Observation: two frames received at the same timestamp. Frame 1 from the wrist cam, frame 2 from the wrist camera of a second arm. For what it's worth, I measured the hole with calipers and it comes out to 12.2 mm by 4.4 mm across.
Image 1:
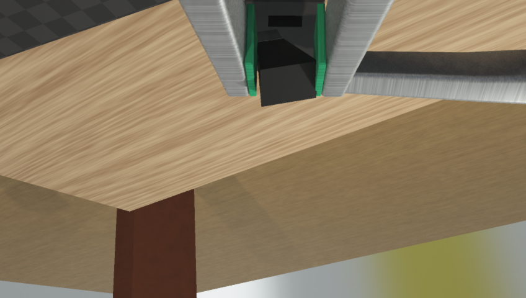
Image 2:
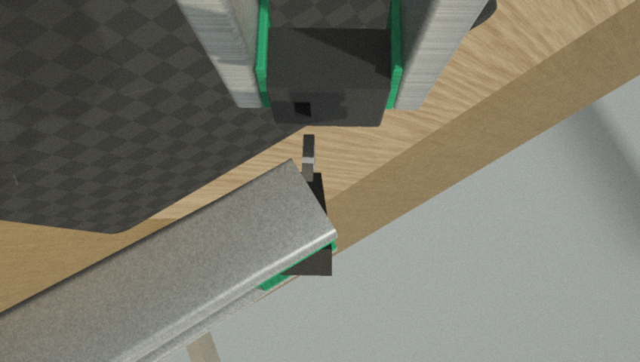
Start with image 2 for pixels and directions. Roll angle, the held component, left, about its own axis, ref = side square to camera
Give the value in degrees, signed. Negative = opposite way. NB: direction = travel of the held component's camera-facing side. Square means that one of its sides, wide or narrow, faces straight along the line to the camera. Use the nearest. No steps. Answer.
3
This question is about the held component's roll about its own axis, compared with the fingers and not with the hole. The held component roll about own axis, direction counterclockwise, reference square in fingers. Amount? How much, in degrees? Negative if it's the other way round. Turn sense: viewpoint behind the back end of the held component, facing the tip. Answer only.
0
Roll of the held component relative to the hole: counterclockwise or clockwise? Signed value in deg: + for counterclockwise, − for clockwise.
1
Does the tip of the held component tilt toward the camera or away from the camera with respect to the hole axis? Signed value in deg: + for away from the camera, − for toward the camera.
17
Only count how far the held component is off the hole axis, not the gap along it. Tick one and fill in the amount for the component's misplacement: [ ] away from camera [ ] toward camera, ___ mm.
Away from camera, 7.9 mm
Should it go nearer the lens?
Yes
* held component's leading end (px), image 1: (262, 34)
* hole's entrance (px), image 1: (285, 21)
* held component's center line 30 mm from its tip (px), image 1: (286, 78)
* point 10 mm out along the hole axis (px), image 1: (284, 34)
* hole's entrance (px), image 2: (302, 110)
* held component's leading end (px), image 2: (309, 144)
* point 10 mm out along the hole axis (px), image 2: (301, 147)
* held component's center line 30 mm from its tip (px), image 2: (305, 249)
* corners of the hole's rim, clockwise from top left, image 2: (292, 101), (310, 102), (311, 117), (294, 117)
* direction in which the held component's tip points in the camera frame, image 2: [0.03, -0.88, 0.48]
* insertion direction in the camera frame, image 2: [0.02, -0.98, 0.21]
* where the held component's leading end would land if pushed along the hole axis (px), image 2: (310, 119)
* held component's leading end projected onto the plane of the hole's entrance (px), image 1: (262, 25)
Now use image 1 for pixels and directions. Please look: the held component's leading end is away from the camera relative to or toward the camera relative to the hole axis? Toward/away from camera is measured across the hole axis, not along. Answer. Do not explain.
away
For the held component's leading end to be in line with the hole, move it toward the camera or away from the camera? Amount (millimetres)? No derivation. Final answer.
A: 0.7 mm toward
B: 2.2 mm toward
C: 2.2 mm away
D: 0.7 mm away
B
